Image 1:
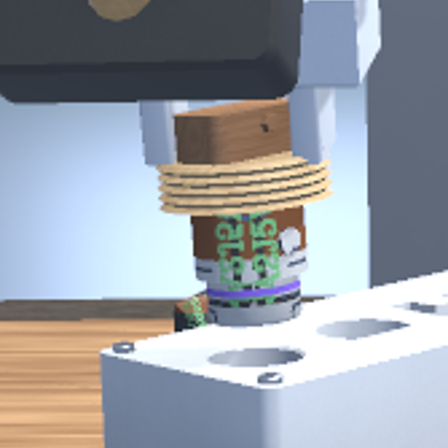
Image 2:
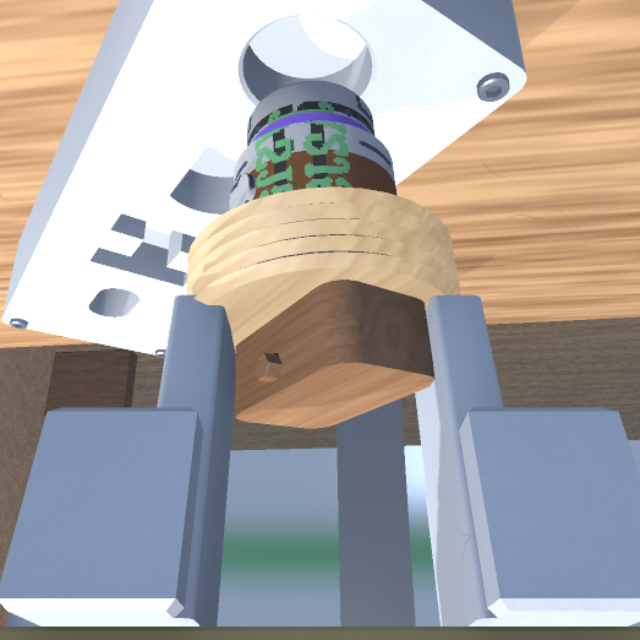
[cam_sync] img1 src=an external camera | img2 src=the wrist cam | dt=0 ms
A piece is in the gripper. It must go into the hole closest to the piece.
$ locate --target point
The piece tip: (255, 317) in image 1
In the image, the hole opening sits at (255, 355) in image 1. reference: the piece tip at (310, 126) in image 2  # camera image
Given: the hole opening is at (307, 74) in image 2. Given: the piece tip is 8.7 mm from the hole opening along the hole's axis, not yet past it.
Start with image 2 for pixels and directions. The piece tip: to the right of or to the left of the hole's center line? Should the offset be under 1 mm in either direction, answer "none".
none
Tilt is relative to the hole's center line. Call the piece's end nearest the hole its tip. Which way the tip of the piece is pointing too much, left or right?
It points too much to the left.
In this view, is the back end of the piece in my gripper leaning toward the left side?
No
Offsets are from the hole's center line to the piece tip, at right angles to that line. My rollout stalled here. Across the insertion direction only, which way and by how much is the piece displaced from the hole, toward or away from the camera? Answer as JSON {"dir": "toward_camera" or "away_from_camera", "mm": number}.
{"dir": "away_from_camera", "mm": 3.9}
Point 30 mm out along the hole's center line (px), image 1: (251, 236)
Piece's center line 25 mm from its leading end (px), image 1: (247, 218)
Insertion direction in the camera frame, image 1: [0.05, 0.97, 0.25]
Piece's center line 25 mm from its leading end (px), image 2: (318, 243)
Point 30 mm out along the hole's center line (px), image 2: (307, 211)
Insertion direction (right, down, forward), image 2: [0.00, -0.92, 0.39]
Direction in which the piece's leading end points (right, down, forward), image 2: [-0.05, -0.92, 0.39]
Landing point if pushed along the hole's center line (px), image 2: (309, 90)
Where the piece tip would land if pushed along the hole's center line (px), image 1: (256, 351)
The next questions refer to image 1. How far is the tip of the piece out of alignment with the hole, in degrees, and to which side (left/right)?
3 degrees, right
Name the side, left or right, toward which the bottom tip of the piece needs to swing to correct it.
left
